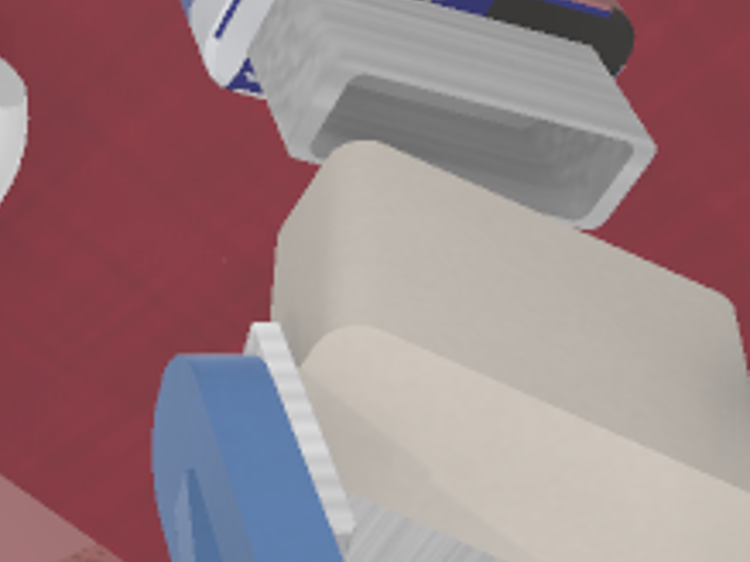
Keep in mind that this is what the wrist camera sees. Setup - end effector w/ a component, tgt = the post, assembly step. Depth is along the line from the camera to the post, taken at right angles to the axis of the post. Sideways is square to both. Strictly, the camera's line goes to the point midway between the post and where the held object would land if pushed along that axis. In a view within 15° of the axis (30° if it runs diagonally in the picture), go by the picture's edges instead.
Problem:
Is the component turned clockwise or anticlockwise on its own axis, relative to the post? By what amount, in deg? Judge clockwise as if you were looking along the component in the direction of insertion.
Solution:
Clockwise, 1 degree
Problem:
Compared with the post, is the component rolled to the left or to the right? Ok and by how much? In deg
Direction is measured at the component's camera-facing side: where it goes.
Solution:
Right, 1 degree
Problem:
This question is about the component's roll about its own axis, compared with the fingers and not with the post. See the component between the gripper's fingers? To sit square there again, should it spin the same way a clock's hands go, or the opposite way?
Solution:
It should spin the opposite way to a clock's hands, by 18°.
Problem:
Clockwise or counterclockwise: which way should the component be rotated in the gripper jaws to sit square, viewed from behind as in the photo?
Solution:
Counterclockwise
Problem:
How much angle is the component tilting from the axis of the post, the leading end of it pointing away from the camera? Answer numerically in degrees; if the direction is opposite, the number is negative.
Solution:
14
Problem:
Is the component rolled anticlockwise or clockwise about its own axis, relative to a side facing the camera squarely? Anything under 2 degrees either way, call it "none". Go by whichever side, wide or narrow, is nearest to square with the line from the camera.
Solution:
Clockwise
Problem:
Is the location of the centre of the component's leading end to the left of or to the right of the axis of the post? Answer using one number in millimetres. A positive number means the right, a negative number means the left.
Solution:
-2.0
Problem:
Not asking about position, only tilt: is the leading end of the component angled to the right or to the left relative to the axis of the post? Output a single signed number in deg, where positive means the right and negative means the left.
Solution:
11
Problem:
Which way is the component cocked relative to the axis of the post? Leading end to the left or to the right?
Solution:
Right
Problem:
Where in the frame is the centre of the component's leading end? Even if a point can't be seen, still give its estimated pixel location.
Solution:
(501, 278)
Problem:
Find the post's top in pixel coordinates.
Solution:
(472, 149)
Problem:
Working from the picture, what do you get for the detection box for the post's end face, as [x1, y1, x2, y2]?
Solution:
[281, 59, 663, 232]
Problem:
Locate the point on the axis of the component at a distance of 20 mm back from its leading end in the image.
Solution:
(514, 475)
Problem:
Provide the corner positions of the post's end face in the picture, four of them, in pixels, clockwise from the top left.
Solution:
(338, 59), (663, 144), (596, 232), (281, 155)
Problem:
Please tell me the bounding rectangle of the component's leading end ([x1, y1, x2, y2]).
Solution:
[277, 139, 735, 411]
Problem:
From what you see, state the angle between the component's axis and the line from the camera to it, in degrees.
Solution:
32 degrees
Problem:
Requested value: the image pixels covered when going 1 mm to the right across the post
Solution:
16.8
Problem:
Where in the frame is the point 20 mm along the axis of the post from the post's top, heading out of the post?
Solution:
(577, 346)
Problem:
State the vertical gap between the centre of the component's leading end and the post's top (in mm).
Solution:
12.7 mm
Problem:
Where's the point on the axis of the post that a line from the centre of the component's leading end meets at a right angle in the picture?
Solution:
(536, 269)
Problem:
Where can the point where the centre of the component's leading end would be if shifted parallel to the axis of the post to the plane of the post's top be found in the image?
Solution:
(440, 158)
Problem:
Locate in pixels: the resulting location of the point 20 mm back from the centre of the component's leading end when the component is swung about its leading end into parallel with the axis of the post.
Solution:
(618, 507)
